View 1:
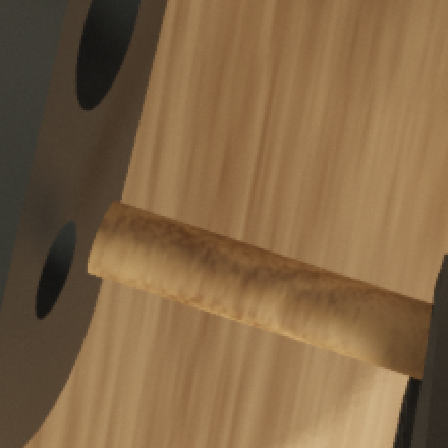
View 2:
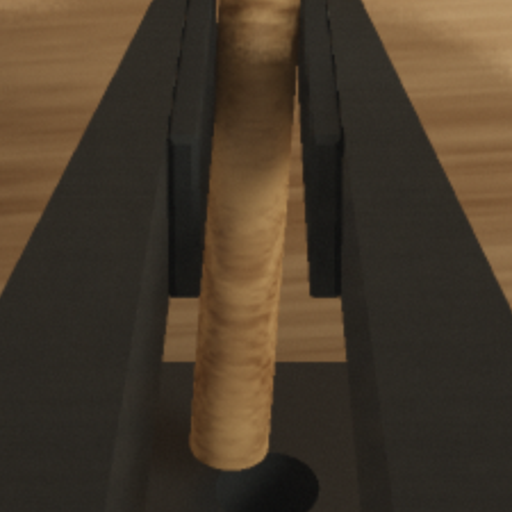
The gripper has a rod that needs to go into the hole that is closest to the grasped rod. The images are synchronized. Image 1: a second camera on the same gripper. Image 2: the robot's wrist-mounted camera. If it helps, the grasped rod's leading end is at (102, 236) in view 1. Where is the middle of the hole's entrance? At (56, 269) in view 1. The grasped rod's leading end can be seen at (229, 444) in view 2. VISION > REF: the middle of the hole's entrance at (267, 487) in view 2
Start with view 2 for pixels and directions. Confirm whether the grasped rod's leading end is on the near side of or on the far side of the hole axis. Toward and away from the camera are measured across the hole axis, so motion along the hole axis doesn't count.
far side
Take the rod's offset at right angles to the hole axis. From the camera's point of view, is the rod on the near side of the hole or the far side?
The far side.
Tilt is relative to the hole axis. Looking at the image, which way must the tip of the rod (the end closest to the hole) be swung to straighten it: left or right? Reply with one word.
right
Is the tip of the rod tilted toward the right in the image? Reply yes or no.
no
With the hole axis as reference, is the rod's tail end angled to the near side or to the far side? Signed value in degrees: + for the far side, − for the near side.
3
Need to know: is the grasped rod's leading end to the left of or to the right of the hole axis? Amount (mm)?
3.5 mm left
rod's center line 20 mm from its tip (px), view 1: (307, 303)
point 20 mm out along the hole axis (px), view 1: (267, 327)
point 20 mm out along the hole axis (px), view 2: (267, 288)
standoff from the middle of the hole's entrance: 2.9 mm
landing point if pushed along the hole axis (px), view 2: (229, 471)
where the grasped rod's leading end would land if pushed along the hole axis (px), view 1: (72, 228)
